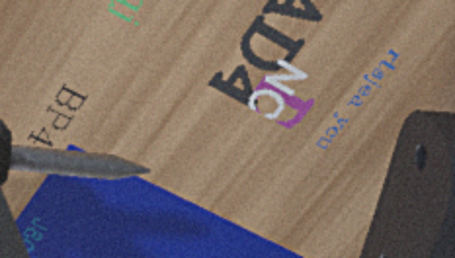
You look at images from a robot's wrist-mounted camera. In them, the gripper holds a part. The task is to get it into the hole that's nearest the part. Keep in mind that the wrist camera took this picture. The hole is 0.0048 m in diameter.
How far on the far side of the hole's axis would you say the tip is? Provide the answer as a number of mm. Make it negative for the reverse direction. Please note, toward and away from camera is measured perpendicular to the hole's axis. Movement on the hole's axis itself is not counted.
-1.4

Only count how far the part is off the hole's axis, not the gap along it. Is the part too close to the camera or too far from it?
Too close

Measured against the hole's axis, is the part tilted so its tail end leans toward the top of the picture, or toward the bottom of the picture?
up

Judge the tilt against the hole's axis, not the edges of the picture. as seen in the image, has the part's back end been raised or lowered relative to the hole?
it's been raised.

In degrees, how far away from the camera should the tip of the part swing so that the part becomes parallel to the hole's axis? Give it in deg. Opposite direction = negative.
-2

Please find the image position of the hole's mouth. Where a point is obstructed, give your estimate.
[420, 157]

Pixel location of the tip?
[150, 170]

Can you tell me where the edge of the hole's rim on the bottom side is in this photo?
[420, 169]

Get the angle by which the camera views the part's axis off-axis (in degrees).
76

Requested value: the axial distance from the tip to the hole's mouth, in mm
53.7

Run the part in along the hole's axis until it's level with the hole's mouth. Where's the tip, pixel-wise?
[422, 182]
